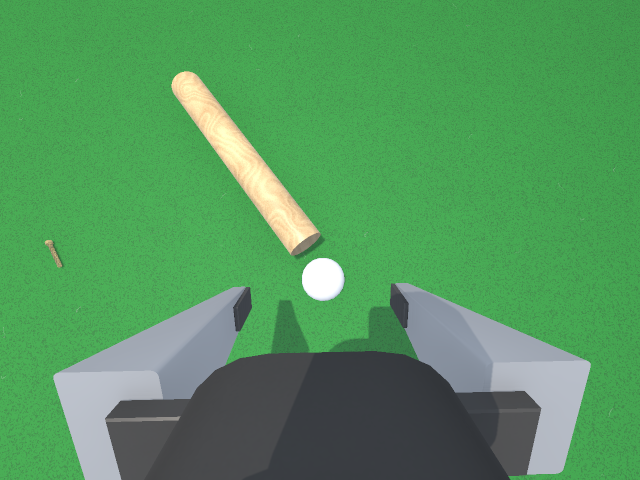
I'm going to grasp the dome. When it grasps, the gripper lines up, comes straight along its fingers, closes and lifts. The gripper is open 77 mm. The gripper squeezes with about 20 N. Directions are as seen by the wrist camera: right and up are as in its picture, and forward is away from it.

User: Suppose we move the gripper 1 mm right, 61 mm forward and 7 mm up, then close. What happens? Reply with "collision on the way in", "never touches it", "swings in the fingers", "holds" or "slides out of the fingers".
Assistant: holds
